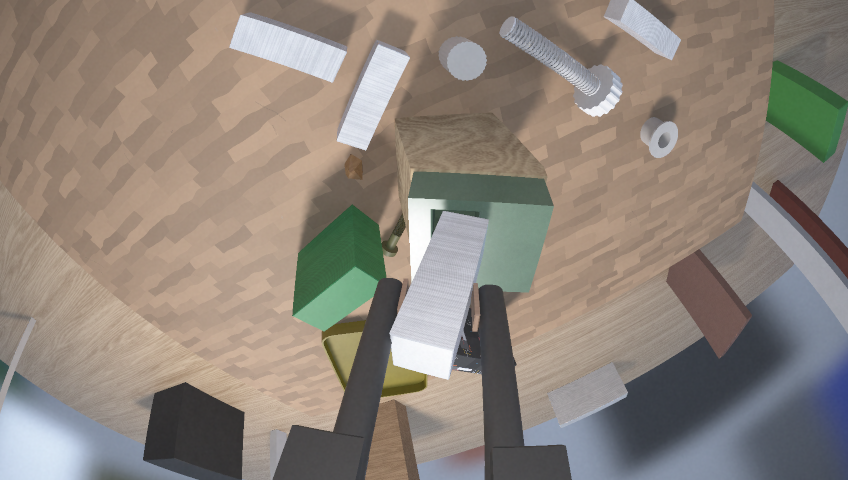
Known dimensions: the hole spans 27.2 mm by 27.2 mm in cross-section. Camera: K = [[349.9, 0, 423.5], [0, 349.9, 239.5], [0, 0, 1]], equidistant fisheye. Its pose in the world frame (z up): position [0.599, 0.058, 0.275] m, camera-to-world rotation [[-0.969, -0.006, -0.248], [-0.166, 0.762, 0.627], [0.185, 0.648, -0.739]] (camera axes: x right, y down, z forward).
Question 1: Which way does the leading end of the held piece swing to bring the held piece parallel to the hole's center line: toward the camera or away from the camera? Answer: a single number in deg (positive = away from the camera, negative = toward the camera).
-1

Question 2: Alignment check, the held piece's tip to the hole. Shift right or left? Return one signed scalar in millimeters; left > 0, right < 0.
5.3

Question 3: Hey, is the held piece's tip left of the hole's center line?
no

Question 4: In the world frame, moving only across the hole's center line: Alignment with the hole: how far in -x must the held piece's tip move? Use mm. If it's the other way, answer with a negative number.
-3.4

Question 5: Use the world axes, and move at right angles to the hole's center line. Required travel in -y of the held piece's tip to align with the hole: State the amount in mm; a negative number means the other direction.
-8.3

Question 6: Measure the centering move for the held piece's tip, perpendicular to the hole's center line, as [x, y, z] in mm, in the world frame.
[3.4, 8.3, -1.3]

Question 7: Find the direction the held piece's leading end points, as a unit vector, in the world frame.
[-0.45, -0.07, -0.89]

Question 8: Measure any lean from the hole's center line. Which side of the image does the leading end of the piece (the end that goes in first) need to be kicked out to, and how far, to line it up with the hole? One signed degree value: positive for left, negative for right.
12°

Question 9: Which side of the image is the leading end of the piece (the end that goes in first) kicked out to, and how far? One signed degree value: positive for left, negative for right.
-12°

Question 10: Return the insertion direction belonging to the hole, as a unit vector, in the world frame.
[-0.26, -0.05, -0.96]

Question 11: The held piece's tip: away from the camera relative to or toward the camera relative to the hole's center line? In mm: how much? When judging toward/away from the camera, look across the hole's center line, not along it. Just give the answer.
7.3 mm toward
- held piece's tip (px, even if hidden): (464, 232)
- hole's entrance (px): (454, 229)
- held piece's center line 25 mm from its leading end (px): (454, 262)
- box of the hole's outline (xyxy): [431, 210, 479, 247]
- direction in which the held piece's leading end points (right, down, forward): [0.29, -0.63, 0.72]
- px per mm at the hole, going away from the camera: 1.3
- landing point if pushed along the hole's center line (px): (464, 220)
